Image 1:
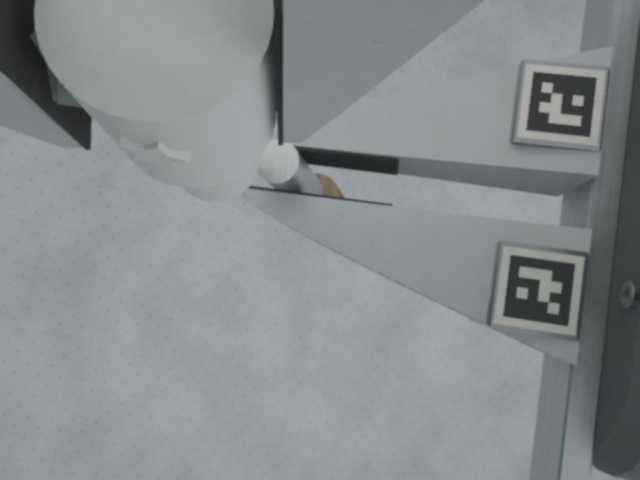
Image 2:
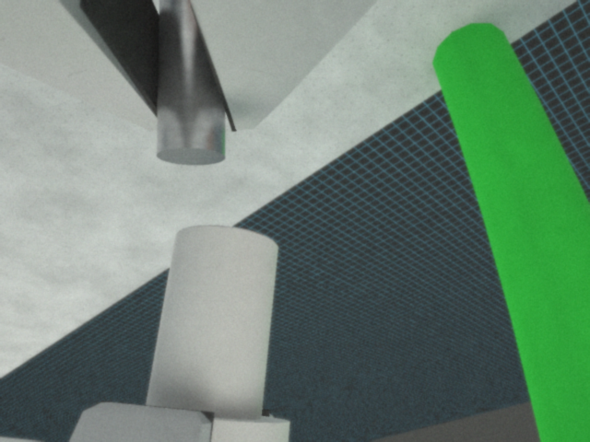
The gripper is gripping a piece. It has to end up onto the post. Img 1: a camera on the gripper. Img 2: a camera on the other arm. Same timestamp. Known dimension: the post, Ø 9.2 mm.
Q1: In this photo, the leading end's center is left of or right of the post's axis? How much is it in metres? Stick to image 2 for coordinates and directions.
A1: Right, 0.005 m

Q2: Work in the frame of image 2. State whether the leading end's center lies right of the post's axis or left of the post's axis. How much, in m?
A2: Right, 0.005 m

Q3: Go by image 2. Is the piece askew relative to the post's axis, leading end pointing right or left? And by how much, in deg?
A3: Right, 8 degrees

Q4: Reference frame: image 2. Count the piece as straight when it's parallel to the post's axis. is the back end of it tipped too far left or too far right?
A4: left

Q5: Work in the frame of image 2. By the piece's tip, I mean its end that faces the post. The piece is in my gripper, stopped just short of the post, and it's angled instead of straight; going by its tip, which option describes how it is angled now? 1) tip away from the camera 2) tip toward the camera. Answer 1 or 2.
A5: 1

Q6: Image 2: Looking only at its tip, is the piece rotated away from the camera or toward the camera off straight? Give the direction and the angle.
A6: Away from the camera, 11°

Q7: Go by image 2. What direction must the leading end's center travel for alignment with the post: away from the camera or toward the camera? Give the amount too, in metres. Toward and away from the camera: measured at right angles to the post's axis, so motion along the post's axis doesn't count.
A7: Toward, 0.008 m

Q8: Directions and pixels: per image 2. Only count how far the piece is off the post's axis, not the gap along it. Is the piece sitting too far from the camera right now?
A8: Yes
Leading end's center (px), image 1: (216, 162)
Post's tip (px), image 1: (276, 161)
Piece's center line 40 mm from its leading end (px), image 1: (172, 51)
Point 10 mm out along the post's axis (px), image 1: (264, 148)
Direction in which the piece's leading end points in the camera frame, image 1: [-0.07, 0.17, 0.98]
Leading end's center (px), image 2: (227, 241)
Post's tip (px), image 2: (191, 157)
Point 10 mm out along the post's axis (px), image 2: (190, 229)
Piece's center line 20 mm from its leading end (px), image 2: (208, 379)
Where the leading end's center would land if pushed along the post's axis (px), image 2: (227, 170)
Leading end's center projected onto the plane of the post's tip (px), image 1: (234, 175)
